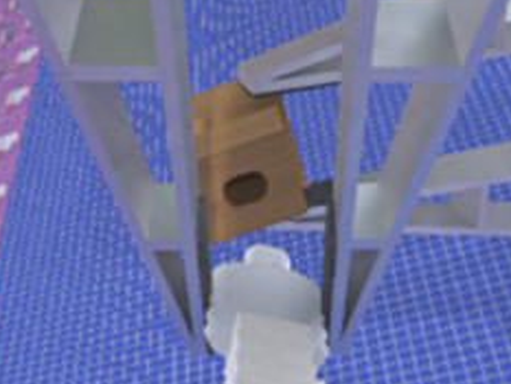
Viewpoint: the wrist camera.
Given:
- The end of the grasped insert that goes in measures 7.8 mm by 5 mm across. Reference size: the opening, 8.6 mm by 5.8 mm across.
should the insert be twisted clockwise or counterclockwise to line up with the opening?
counterclockwise

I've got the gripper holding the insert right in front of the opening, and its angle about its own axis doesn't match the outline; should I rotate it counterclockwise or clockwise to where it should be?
Rotate it 31.0° counterclockwise.

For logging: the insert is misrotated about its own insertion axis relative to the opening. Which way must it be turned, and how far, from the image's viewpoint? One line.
counterclockwise 31.0 degrees

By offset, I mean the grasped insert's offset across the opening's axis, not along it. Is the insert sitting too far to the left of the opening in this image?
No

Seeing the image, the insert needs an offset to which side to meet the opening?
The left

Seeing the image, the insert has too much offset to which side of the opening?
The right

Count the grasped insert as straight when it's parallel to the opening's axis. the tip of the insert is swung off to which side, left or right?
right

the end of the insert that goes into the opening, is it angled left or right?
right

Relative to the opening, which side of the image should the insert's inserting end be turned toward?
Left

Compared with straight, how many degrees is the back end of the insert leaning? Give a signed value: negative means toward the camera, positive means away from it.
-6.4°

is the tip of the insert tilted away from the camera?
yes

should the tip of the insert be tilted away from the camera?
no

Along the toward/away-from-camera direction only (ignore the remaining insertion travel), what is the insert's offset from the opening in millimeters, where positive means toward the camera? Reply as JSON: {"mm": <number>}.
{"mm": -4.9}

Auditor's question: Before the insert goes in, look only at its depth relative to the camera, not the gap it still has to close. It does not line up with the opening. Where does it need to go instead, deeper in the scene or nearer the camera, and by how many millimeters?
Nearer the camera, 4.9 mm

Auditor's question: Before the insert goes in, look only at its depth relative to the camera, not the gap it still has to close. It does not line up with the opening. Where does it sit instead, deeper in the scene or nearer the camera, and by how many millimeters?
Deeper in the scene, 4.9 mm

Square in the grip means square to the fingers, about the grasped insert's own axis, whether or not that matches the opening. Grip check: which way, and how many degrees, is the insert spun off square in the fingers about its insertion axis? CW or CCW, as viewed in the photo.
CW 13.3°
